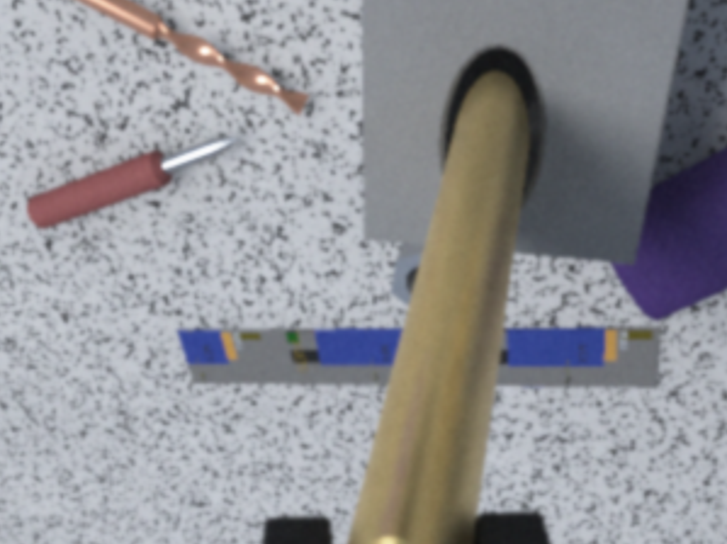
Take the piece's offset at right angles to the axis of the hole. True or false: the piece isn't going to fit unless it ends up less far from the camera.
True
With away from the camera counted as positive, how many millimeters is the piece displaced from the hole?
1.6 mm
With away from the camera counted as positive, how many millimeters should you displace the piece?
-1.6 mm
